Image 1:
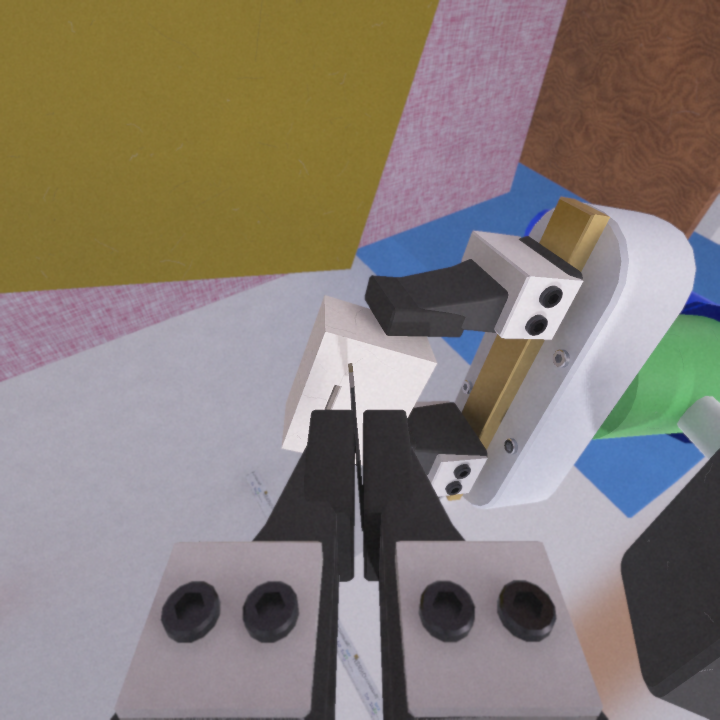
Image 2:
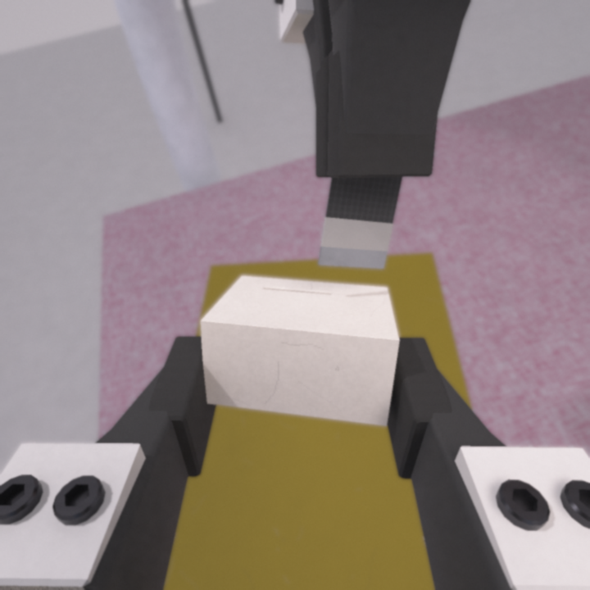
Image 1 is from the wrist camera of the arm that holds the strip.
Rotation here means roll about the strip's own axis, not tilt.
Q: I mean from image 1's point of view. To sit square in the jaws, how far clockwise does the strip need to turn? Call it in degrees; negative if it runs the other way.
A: 3
